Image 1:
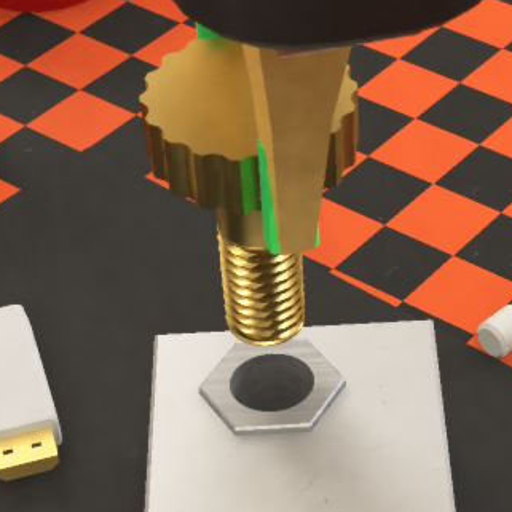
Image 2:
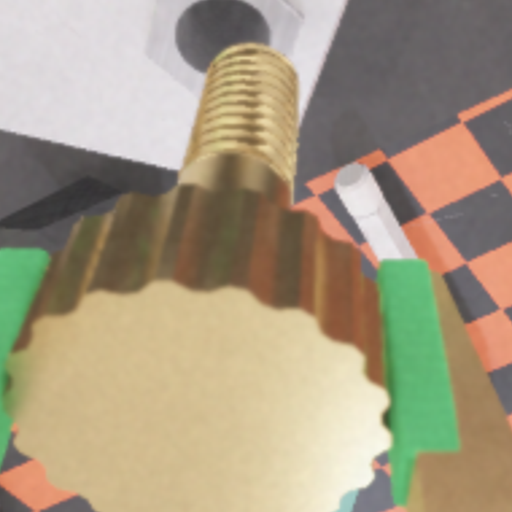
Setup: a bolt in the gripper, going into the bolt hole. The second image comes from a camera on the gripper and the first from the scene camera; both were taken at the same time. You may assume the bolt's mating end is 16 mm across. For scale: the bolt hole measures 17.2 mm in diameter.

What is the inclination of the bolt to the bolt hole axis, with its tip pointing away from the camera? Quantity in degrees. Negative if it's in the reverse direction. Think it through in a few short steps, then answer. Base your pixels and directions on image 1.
Tip at (265, 321)
50 mm back along its center line: (251, 120)
If it were straight, that would be at (246, 112)
The difference has a component of 8.0 px closer to the camera
At about 3.18 px/mm, that's 8.0 / 3.18 = 2.5 mm
Its back end leans asin(2.5 / 50) = 3° that way, so its tip points farther from the camera
Answer: +3

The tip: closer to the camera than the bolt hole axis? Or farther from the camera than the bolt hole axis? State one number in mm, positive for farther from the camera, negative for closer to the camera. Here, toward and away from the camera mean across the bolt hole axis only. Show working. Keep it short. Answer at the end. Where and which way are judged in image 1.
Image 1: tip at (265, 321), bolt hole at (271, 382)
Image 2: tip at (253, 81), bolt hole at (222, 37)
Let g be the gap along the axis, d the offset away from image 1's camera, and s the offset to the right in image 1
s ≈ 0.0 mm
In image 1 it looks 12.3 mm out along the axis: 0.73 g + 0.68 d = 12.3
In image 2 it looks 6.1 mm across the axis (right is positive): 1.0 d - 0.07 s = 6.1
Solving: g = 11.2 mm, d = 6.1 mm
Answer: +6.1
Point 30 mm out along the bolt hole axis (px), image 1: (261, 267)
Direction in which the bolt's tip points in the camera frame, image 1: [-0.01, 0.69, 0.72]
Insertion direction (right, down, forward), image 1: [0.01, 0.72, 0.69]
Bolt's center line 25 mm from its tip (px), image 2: (234, 191)
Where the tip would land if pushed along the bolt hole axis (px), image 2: (256, 44)
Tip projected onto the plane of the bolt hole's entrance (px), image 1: (269, 361)

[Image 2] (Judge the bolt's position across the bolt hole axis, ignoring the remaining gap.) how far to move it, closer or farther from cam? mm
closer, 0.6 mm

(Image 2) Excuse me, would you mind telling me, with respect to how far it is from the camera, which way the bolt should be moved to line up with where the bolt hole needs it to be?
Nearer the camera
